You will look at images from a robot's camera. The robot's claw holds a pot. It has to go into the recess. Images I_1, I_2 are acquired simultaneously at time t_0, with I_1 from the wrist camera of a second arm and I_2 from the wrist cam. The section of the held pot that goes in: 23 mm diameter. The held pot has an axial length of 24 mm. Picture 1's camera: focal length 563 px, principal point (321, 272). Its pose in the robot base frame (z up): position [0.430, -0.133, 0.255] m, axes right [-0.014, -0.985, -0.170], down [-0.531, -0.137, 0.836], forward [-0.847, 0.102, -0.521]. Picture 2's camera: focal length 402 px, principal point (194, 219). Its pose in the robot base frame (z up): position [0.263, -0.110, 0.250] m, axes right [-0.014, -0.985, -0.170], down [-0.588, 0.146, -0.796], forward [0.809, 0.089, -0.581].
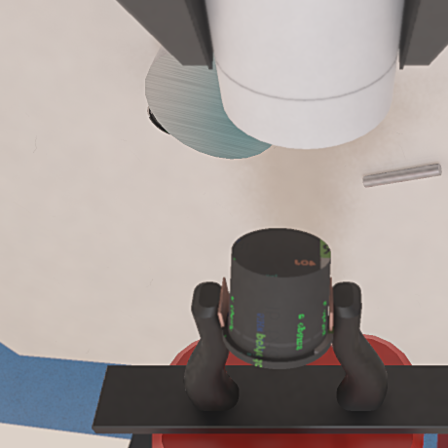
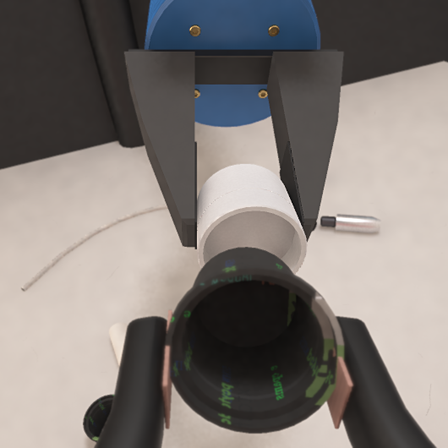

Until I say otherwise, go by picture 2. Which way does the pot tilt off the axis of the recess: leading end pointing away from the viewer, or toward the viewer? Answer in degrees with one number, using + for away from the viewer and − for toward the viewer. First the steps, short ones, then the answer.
If it were straight, the pot would be seen about 43° from end-on
It's seen about 21° from end-on
Its rear end leans 43 - 21 = 22° toward the viewer, so its leading end points away from the viewer
=> 22

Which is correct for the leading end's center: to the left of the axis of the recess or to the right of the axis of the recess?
Left

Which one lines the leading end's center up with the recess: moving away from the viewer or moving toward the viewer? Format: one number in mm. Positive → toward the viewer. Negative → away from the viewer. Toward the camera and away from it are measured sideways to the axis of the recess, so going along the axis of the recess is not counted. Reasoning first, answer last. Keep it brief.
Picture 2: leading end at (245, 299), recess at (251, 253)
Picture 1: leading end at (281, 250), recess at (307, 93)
Let g be the gap along the axis, d the offset away from picture 2's camera, and s the offset to the right in picture 2
s ≈ -3.7 mm
In picture 2 it looks 9.4 mm out along the axis: 0.6 g + 0.8 d + 0.02 s = 9.4
In picture 1 it looks 34.4 mm out along the axis: 0.81 g - 0.57 d + 0.14 s = 34.4
Solving: g = 33.7 mm, d = -13.4 mm
=> -13.4

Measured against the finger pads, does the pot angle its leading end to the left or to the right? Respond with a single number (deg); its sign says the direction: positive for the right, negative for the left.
4
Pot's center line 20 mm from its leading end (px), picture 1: (278, 320)
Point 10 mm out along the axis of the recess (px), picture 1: (308, 134)
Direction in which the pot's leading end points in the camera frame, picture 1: [0.07, -0.85, -0.52]
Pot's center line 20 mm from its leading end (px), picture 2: (251, 343)
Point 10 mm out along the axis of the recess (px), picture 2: (256, 274)
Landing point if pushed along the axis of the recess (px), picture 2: (232, 218)
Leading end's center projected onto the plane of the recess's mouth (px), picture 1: (271, 134)

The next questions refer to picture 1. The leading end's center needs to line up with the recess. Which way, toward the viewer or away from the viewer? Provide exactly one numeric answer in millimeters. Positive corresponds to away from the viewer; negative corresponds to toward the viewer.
11.9

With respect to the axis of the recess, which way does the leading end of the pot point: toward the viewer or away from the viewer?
Away
